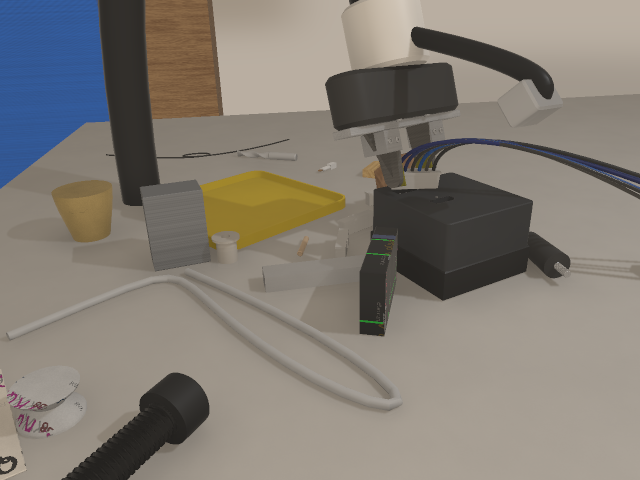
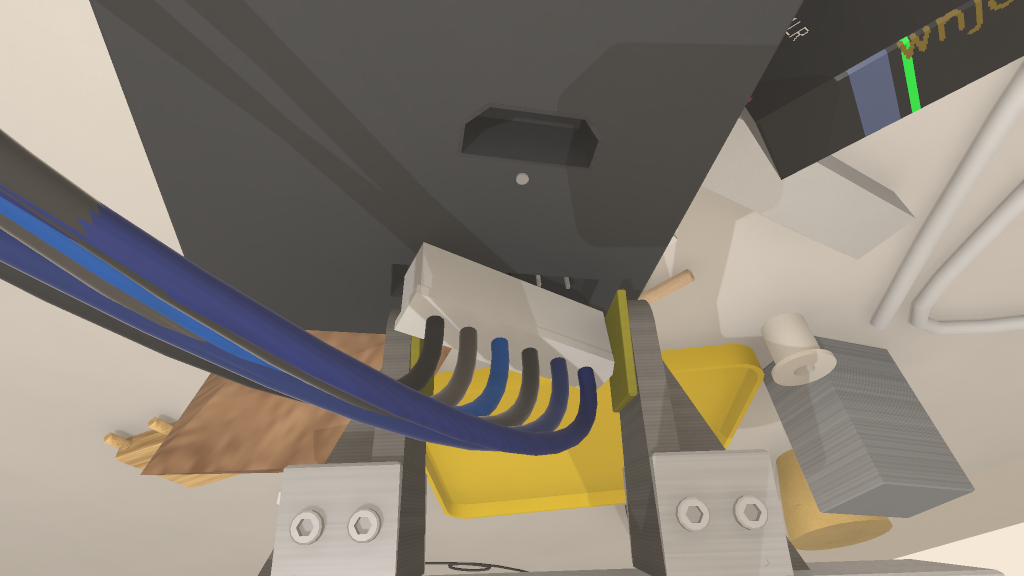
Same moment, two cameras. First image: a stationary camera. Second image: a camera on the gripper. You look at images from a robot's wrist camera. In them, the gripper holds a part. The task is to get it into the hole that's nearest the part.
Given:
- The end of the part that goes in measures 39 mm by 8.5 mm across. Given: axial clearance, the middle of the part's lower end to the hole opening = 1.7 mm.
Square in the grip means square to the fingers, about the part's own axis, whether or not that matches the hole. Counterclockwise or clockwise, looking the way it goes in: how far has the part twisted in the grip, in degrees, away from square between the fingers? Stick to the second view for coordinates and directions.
clockwise, 31 degrees
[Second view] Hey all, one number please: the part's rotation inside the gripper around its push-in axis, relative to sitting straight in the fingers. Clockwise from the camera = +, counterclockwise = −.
31°
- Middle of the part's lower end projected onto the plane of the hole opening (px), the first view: (413, 188)
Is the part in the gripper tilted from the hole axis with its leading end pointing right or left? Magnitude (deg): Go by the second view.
Left, 1°
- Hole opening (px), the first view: (415, 188)
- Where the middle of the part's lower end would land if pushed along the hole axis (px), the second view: (507, 287)
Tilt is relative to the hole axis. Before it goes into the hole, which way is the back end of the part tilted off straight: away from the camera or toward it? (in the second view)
The back end is tilted 8° toward the camera.
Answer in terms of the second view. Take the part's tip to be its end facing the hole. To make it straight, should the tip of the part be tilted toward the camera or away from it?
The tip should be tilted 8° toward the camera.
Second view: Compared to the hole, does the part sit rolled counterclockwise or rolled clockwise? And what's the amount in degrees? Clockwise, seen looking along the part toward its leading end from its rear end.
Clockwise, 20°
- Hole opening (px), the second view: (495, 288)
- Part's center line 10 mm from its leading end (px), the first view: (414, 175)
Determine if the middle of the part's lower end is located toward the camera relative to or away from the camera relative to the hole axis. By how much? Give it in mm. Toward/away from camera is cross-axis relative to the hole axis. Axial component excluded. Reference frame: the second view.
0 mm
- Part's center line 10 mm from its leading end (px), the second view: (512, 330)
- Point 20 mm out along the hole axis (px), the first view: (416, 164)
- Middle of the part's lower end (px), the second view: (508, 293)
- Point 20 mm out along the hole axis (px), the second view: (500, 376)
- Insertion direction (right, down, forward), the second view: [-0.07, -0.75, 0.65]
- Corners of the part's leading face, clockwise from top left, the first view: (388, 185), (434, 184), (437, 188), (391, 189)
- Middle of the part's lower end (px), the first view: (413, 186)
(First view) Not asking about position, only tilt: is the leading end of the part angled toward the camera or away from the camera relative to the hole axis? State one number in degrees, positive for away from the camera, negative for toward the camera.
6
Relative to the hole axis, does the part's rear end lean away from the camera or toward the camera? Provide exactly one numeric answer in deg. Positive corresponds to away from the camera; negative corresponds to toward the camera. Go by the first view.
-6
